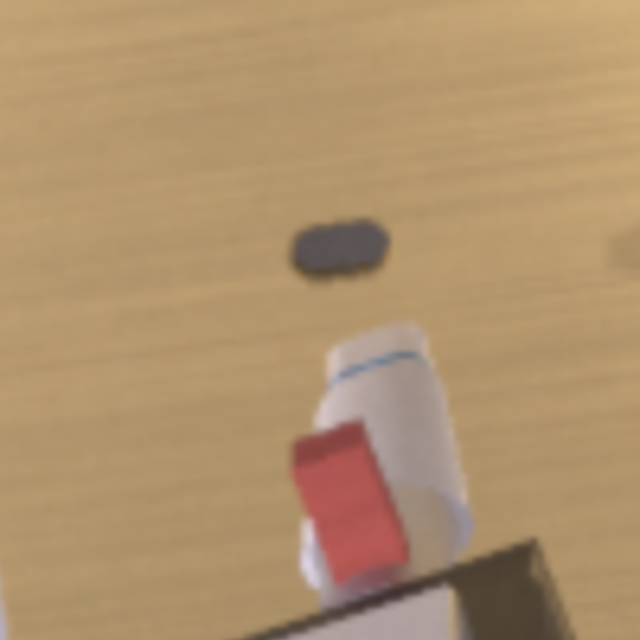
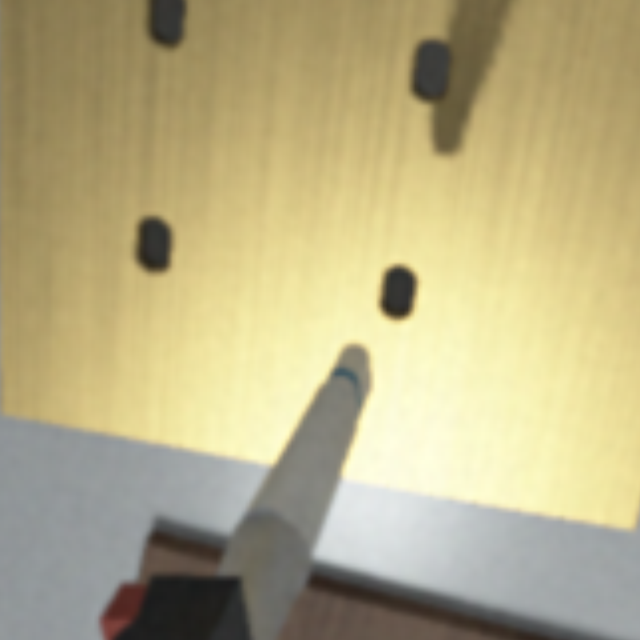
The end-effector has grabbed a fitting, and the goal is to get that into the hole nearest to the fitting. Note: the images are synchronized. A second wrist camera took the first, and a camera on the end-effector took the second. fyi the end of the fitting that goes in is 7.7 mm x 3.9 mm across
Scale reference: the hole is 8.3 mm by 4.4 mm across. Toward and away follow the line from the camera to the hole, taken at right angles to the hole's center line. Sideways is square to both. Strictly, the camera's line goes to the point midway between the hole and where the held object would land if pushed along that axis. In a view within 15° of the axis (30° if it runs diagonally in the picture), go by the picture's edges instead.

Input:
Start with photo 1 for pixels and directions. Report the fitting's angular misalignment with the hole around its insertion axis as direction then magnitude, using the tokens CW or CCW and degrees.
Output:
CCW 12
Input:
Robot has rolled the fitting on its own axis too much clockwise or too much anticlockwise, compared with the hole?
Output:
anticlockwise
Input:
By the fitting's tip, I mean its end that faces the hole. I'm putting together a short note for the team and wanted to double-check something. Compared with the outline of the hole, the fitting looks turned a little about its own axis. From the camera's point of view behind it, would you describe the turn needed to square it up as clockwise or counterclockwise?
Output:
Clockwise
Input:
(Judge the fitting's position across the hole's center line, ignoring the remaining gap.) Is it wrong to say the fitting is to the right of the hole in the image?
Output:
No
